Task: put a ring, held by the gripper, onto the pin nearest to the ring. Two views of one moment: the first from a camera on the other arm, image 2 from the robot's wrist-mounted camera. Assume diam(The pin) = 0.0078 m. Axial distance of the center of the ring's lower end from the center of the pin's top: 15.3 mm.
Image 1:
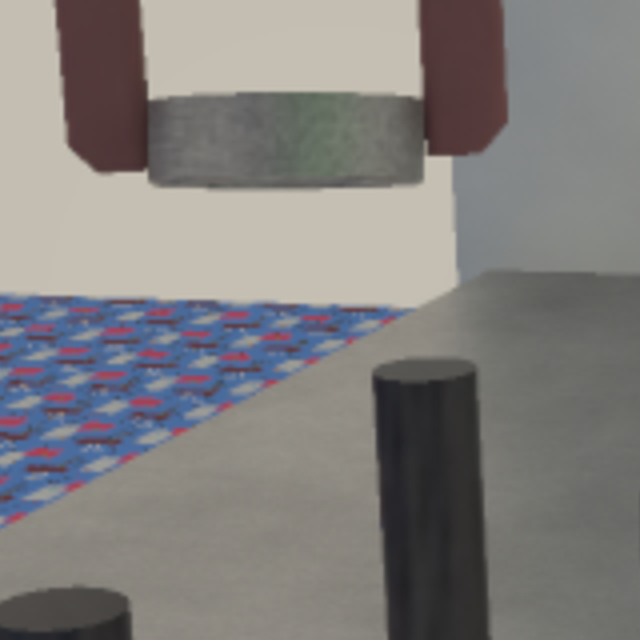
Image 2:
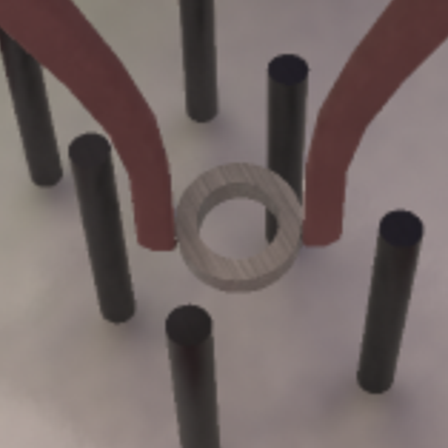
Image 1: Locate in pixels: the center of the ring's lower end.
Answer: (286,185)
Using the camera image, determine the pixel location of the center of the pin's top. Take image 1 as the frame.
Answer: (424,369)
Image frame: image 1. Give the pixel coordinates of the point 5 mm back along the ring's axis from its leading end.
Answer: (286,113)
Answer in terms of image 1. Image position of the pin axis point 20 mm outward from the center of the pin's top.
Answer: (409,97)
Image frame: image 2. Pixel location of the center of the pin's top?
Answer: (188,325)
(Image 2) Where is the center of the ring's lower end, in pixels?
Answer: (239,235)
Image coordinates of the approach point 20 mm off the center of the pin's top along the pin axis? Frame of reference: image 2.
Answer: (182,259)
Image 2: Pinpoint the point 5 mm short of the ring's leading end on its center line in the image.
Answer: (238,222)
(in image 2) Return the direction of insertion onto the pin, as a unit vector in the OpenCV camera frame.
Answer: [-0.02, 0.54, 0.84]
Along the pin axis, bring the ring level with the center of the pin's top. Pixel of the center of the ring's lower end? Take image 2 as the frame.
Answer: (240,286)
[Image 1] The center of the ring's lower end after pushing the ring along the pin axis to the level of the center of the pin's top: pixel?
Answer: (300,397)
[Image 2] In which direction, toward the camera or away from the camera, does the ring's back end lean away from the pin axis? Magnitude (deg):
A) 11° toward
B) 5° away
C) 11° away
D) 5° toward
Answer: A
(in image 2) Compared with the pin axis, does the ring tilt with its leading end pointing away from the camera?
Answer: Yes
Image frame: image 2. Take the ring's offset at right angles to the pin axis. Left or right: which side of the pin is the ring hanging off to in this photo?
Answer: right
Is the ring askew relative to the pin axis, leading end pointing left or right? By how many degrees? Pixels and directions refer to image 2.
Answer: Right, 3°
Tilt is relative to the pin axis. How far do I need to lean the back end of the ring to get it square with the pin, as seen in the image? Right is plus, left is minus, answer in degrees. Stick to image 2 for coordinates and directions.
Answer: 3°
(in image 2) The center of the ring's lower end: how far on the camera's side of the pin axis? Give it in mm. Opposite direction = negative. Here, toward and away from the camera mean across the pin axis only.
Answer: -6.8
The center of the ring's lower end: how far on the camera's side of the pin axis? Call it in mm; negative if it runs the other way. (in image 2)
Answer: -6.8
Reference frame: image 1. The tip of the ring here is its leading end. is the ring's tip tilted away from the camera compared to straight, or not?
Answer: no
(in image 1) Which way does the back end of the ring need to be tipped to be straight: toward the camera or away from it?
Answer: The back end needs to be tipped toward the camera.
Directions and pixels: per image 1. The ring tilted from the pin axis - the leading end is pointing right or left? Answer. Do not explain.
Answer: Left
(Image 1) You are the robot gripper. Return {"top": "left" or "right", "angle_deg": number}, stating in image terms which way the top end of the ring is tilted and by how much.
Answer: {"top": "right", "angle_deg": 3}
